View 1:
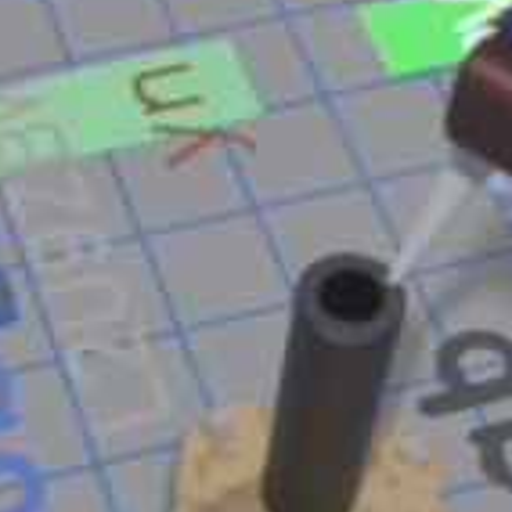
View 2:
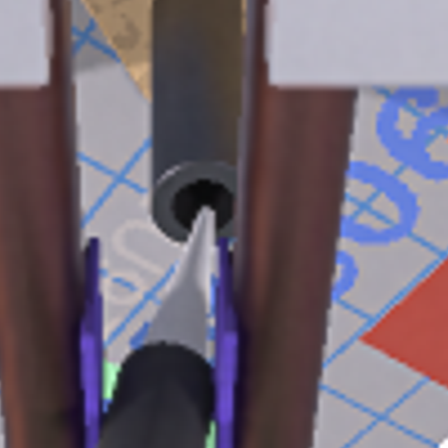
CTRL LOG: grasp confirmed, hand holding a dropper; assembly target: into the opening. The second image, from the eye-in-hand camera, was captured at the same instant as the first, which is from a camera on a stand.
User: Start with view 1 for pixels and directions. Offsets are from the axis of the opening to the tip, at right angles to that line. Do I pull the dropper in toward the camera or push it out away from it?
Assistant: Push it out away from the camera, 2.3 mm.
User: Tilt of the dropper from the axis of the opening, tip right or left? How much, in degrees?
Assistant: Left, 13°
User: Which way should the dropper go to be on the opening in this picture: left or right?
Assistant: left
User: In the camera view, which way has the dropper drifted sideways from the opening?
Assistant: To the right
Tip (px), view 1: [393, 278]
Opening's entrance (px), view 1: [351, 296]
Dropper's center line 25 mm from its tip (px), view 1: [467, 168]
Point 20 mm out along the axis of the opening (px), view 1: [370, 208]
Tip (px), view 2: [206, 213]
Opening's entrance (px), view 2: [203, 206]
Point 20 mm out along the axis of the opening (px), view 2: [207, 296]
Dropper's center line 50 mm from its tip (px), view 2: [159, 415]
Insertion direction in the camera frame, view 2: [0.00, -0.75, 0.66]
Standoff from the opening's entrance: 9.0 mm
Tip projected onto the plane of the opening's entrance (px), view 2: [205, 175]
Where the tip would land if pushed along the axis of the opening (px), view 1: [384, 316]
